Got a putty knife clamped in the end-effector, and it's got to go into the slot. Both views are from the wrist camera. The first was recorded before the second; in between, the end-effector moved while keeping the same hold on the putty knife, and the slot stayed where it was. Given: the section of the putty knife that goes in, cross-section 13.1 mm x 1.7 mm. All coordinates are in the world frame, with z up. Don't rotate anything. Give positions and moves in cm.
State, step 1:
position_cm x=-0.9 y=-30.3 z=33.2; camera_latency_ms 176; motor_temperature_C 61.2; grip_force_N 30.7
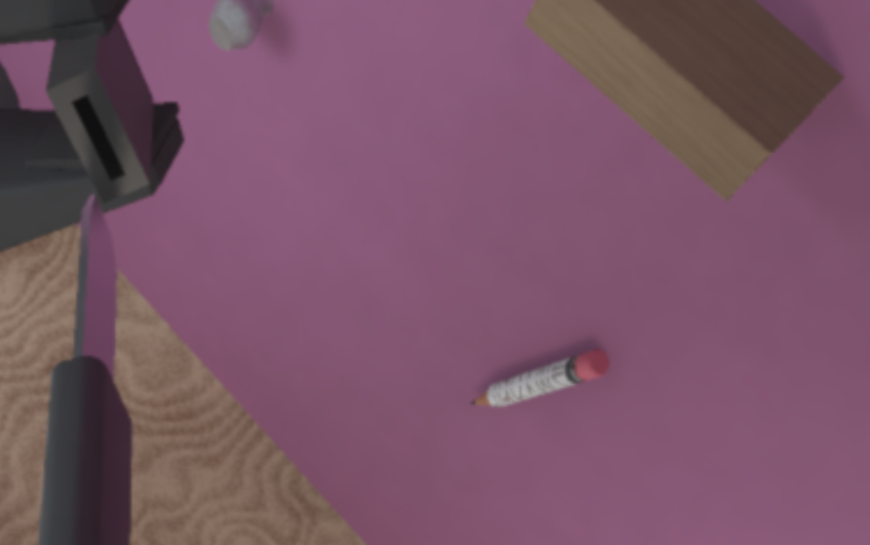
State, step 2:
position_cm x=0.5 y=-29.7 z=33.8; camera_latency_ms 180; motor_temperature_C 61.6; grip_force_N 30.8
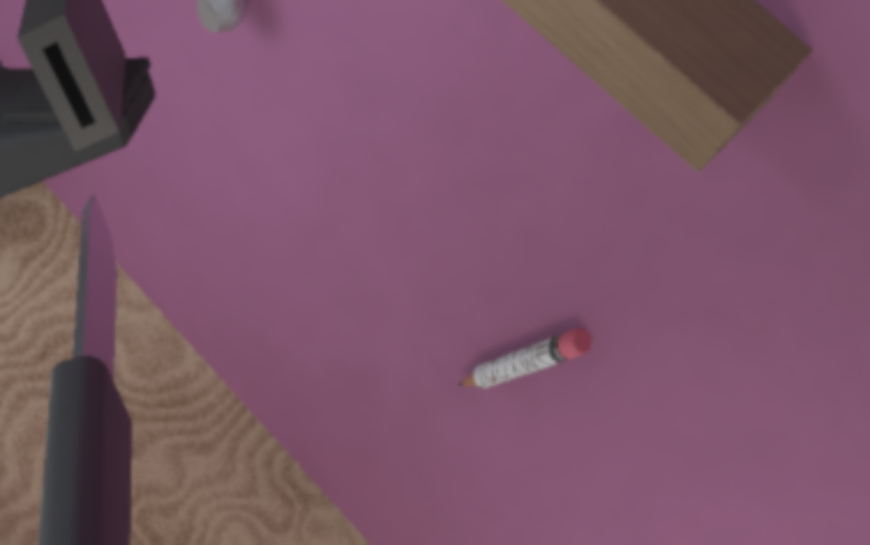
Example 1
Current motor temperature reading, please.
61.6 C
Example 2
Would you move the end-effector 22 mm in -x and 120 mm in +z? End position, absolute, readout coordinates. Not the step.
x=-1.7 y=-29.7 z=45.8
